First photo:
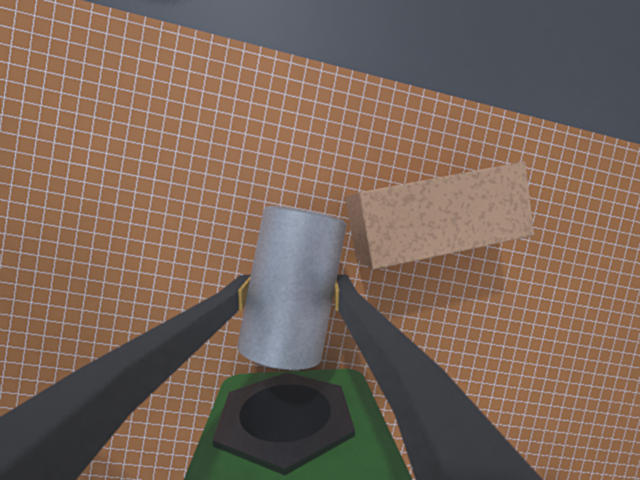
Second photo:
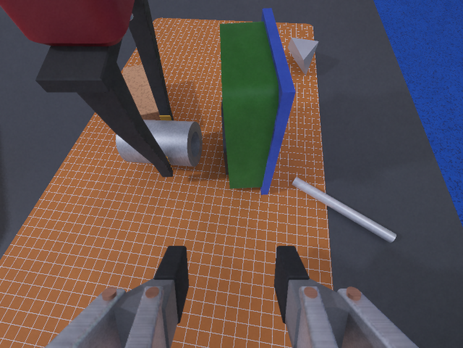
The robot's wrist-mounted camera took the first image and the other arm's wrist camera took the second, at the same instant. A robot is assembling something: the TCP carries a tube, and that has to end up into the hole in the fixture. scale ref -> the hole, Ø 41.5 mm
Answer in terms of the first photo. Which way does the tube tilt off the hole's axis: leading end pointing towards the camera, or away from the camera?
towards

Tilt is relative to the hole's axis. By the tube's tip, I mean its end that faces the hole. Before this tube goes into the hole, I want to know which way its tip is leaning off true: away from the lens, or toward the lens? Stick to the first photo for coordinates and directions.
Toward the lens

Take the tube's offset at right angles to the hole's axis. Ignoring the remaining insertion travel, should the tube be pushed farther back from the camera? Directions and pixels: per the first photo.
No.

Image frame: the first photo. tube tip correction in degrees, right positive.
11
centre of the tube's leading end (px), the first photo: [280, 350]
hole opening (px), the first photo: [285, 409]
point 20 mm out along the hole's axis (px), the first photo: [285, 367]
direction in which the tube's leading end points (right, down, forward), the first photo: [-0.19, 0.98, -0.02]
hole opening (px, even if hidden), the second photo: [223, 136]
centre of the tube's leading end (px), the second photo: [195, 144]
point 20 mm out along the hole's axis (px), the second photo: [200, 138]
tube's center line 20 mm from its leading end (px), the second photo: [174, 143]
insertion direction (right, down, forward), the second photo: [1.00, -0.05, -0.01]
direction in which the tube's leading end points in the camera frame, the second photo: [0.98, 0.07, -0.17]
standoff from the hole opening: 25.5 mm
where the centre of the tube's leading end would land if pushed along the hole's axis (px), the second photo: [224, 142]
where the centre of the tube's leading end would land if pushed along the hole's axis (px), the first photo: [280, 402]

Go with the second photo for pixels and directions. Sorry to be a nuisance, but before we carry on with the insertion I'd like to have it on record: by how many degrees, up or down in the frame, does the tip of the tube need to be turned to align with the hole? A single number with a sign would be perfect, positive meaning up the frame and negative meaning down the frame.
+6°

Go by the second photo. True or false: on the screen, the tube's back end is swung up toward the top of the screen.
True
